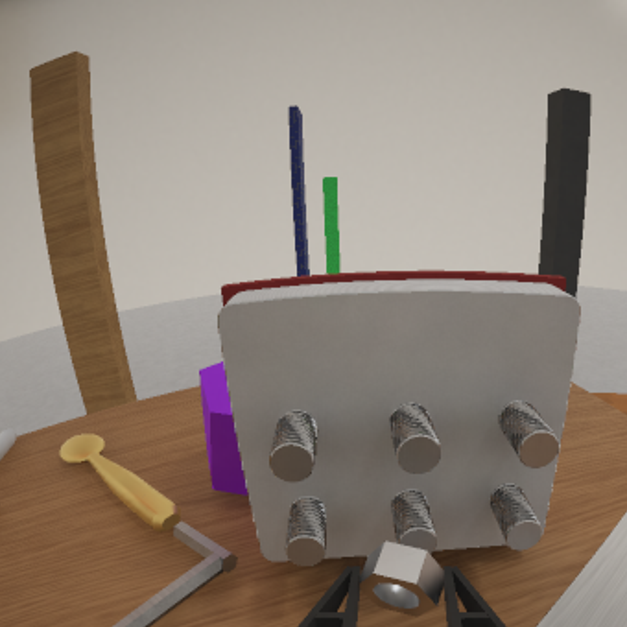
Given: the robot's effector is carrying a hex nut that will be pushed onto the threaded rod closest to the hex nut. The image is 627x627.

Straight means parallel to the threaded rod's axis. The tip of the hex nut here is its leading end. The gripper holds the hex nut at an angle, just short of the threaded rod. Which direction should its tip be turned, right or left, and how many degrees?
Left, 25 degrees
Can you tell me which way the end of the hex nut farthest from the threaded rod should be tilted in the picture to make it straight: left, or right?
Right
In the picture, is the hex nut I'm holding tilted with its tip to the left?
No
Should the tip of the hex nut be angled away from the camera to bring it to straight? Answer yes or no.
yes
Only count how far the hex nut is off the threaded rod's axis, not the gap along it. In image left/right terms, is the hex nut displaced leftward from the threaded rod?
Yes
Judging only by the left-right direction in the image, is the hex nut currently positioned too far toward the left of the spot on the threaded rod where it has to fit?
Yes
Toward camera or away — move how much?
1 mm away from the camera.
